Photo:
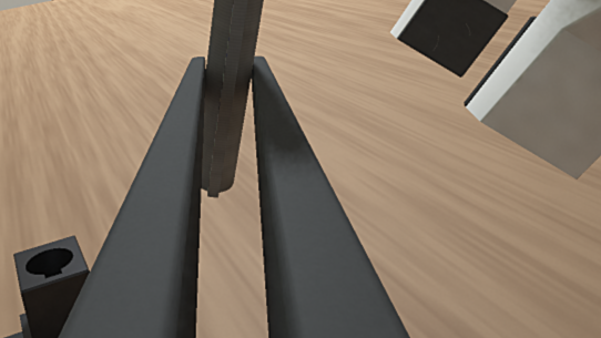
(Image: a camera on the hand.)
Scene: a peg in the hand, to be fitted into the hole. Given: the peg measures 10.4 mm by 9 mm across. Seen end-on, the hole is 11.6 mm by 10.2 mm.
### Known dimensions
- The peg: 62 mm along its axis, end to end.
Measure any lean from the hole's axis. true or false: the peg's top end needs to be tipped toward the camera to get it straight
false
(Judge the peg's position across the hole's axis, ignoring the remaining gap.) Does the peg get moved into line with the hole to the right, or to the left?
left
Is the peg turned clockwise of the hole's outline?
Yes.
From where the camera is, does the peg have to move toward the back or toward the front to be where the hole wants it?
front
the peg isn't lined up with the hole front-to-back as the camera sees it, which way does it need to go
forward, toward the camera
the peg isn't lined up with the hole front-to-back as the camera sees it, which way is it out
back, away from the camera
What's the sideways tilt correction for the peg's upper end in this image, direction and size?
Left, 10°
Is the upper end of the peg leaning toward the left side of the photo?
No
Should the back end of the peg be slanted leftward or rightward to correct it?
It should be slanted leftward.
